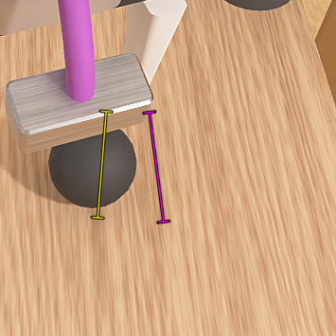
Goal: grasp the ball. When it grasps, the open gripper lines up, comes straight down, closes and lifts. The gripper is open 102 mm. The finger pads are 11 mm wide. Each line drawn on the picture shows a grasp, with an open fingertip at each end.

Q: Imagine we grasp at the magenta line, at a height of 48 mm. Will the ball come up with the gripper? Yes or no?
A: No
